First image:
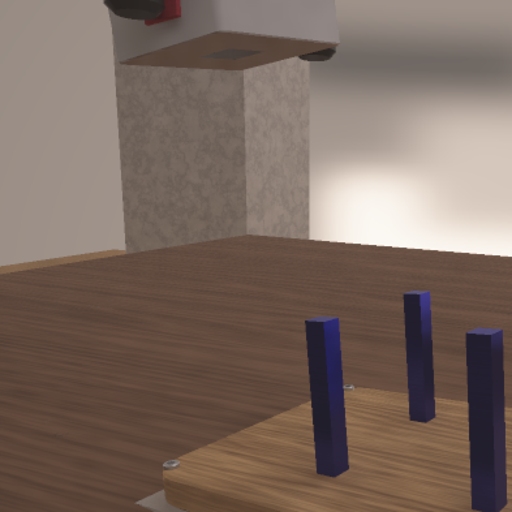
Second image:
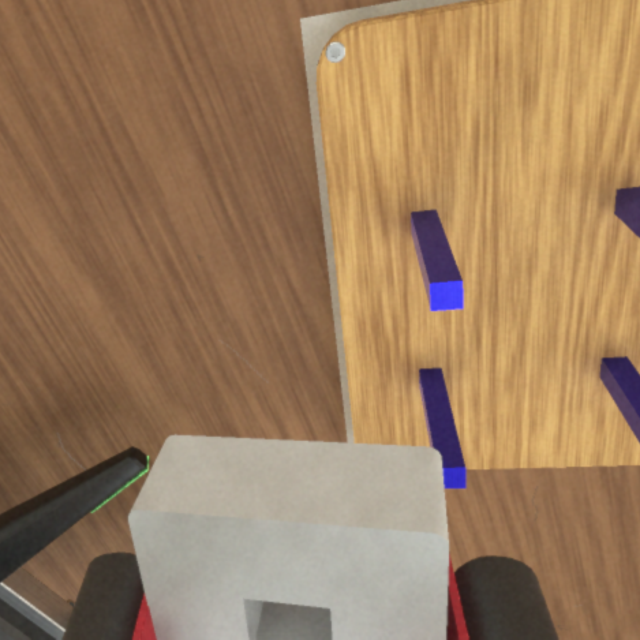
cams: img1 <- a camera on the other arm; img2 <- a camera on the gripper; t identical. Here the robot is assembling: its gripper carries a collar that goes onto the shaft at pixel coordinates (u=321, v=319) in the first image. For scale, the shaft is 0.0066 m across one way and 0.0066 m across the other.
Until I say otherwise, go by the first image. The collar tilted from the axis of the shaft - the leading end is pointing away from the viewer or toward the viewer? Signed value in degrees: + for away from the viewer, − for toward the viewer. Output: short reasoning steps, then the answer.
Leading end at [232, 54]
10 mm back along its center line: [224, 6]
If it were straight, that would be at [228, 7]
The difference has a component of 0.4 px toward the viewer
At about 1.29 px/mm, that's 0.4 / 1.29 = 0.3 mm
Its rear end leans asin(0.3 / 10) = 2° that way, so its leading end points away from the viewer
Answer: 2

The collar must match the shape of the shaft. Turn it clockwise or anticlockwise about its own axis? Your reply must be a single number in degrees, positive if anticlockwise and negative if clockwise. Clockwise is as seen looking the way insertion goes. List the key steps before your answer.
Across its leading end, its midline runs from [164, 49] to [288, 58]
Matched to the shaft, that would run from [167, 48] to [286, 59]
So it's rolled about 3° clockwise
Answer: 3

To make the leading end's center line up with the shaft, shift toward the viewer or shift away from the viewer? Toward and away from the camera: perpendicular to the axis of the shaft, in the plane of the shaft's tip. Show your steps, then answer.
The first image: leading end at [232, 54], shaft at [321, 319]
The second image: leading end at [304, 543], shaft at [446, 296]
Let g be the gap along the axis, d the offset away from the first image's camera, and s the offset to the right in the first image
s ≈ -16.5 mm
In the first image it looks 60.6 mm out along the axis: 0.98 g + 0.18 d + 0.01 s = 60.6
In the second image it looks -27.3 mm across the axis (right is positive): 0.87 d + 0.5 s = -27.3
Solving: g = 66.0 mm, d = -21.9 mm
Answer: Away

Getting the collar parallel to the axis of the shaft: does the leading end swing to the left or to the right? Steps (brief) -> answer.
Leading end at [232, 54]
10 mm back along its center line: [224, 6]
If it were straight, that would be at [228, 7]
The difference has a component of 3.4 px to the left
At about 4.66 px/mm, that's 3.4 / 4.66 = 0.7 mm
Its rear end leans asin(0.7 / 10) = 4° that way, so its leading end points to the right
Answer: Left
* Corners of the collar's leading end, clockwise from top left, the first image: [115, 64], [221, 31], [343, 44], [240, 71]
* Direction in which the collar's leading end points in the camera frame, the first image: [0.11, 0.97, 0.22]
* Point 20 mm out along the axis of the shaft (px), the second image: [461, 344]
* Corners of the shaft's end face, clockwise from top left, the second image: [429, 283], [462, 280], [463, 308], [430, 311]
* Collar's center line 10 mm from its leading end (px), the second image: [294, 602]
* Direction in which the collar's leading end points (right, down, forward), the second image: [0.24, -0.44, 0.86]
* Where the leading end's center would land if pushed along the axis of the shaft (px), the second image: [317, 318]
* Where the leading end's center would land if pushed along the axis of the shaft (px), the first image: [258, 340]

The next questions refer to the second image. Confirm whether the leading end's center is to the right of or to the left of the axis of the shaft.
Left

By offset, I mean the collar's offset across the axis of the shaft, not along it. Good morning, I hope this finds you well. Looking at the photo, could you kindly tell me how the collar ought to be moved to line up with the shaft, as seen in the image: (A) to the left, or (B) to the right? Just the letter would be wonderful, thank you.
B
